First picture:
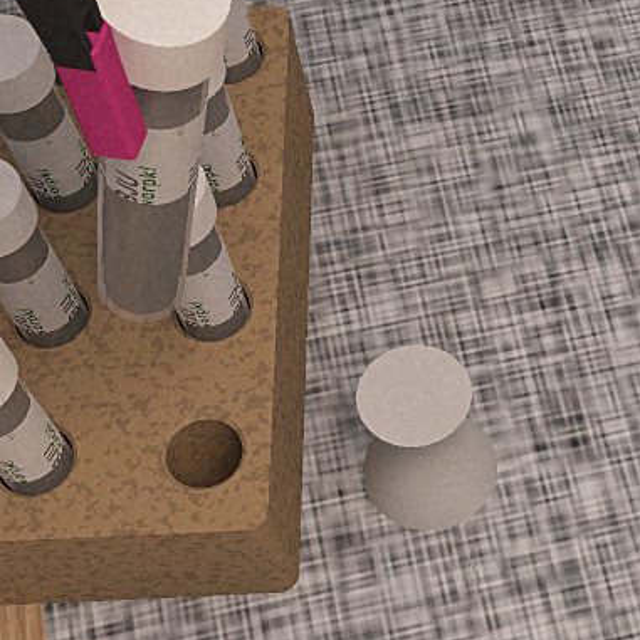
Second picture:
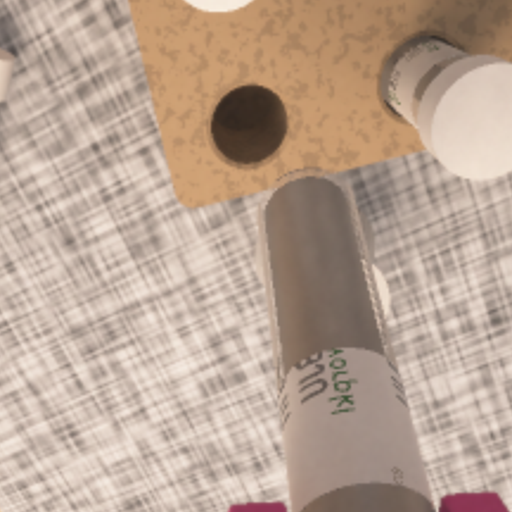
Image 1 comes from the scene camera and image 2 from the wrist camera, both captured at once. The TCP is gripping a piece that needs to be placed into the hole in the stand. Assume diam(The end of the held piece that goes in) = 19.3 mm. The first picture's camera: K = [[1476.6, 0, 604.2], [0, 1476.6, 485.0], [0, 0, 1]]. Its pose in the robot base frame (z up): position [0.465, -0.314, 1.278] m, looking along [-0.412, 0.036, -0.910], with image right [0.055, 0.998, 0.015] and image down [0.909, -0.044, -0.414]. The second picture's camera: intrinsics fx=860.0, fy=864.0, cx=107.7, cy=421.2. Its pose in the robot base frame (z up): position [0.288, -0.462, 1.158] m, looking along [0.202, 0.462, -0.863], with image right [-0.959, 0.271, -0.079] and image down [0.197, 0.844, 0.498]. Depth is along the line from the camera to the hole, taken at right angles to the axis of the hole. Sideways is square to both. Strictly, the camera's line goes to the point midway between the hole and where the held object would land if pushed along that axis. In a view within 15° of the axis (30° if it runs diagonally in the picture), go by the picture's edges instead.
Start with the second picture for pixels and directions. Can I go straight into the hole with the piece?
No. Swing the piece's back end 17 degrees toward the top of the picture, pivoting on its tip. Shift the piece 6 mm left and 1 mm toward the top of the picture. Then guide it straight in.
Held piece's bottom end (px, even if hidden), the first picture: (140, 286)
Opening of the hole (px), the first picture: (202, 451)
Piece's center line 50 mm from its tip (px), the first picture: (148, 168)
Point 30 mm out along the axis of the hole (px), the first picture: (175, 400)
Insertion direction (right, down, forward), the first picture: [-0.01, 0.41, 0.91]
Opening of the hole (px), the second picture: (249, 126)
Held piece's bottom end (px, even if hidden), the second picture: (304, 208)
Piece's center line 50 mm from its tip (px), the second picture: (337, 383)
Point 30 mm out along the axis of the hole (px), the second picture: (257, 150)
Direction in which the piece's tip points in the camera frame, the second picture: [0.05, -0.73, 0.68]
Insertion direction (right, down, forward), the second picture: [0.08, -0.50, 0.86]
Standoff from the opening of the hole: 75 mm
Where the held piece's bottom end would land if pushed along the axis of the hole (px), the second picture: (272, 130)
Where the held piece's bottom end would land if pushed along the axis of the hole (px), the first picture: (214, 431)
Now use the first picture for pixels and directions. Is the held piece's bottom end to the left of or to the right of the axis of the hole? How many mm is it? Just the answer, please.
Right, 5 mm
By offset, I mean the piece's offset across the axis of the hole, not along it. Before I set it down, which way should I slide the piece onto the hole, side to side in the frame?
Left
